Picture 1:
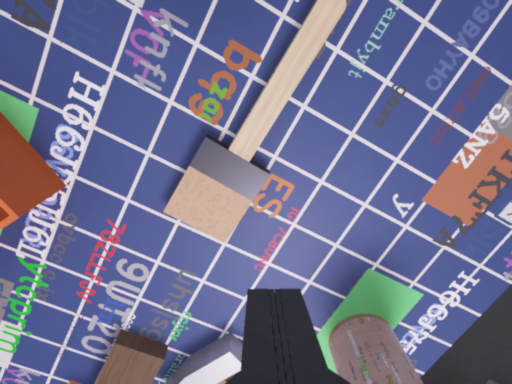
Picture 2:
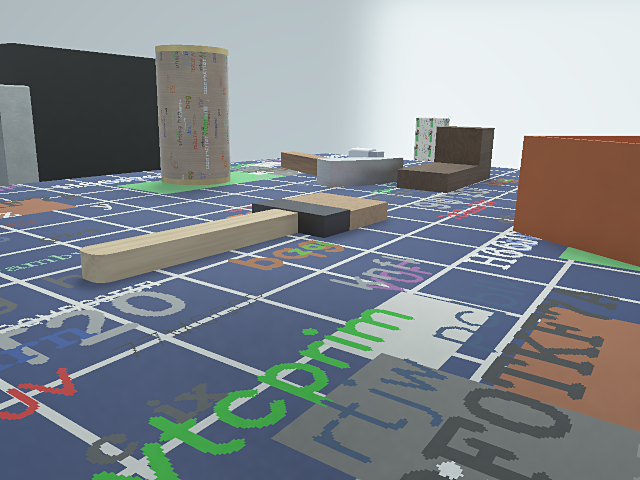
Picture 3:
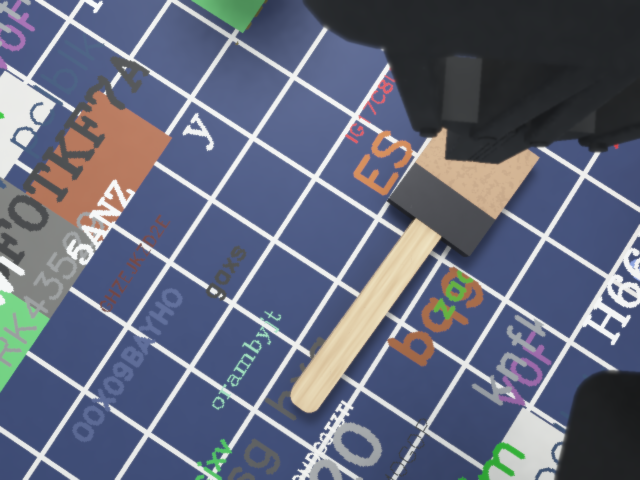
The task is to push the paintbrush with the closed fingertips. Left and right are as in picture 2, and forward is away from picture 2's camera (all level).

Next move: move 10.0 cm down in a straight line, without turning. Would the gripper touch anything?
No.
